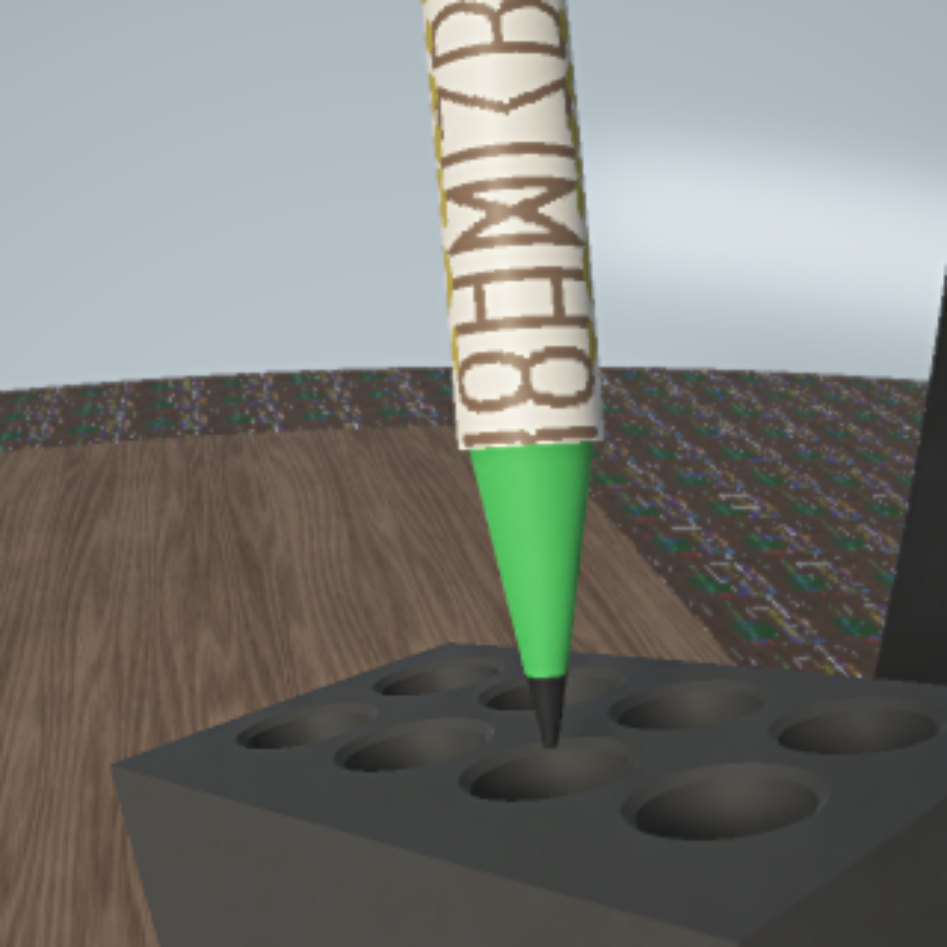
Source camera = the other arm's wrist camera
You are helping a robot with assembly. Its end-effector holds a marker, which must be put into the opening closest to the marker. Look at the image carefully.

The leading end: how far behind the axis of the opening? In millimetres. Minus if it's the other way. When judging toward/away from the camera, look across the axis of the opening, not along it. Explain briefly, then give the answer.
Leading end at (550, 746), opening at (549, 767)
Gap along the axis ≈ 3.0 mm
Pushed straight in, it lands at (554, 768)
Its miss has a component of 1.9 px toward the viewer
Scale that way ≈ 2.36 px/mm
Offset = 1.9 / 2.36 = 0.8 mm
Answer: -0.8
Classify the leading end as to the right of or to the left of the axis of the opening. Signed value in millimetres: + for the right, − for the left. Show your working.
Leading end at (550, 746), opening at (549, 767)
Gap along the axis ≈ 3.0 mm
Pushed straight in, it lands at (554, 768)
Its miss has a component of 4.4 px to the right
Scale that way ≈ 7.62 px/mm
Offset = 4.4 / 7.62 = 0.6 mm
Answer: 0.6
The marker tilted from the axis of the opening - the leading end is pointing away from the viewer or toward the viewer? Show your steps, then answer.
If it were straight, the marker would be seen about 73° from end-on
It's seen about 76° from end-on
Its rear end leans 76 - 73 = 3° away from the viewer, so its leading end points toward the viewer
Answer: toward
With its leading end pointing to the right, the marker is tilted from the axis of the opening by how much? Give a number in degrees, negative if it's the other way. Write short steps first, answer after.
Leading end at (550, 746)
50 mm back along its center line: (525, 357)
If it were straight, that would be at (485, 361)
The difference has a component of 40.5 px to the right
At about 8.11 px/mm, that's 40.5 / 8.11 = 5.0 mm
Its rear end leans asin(5.0 / 50) = 6° that way, so its leading end points to the left
Answer: -6
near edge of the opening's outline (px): (553, 794)
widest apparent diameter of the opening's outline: 165 px
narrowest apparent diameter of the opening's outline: 51 px
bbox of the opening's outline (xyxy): [468, 740, 631, 797]
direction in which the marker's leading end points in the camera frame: [0.08, 0.96, 0.27]
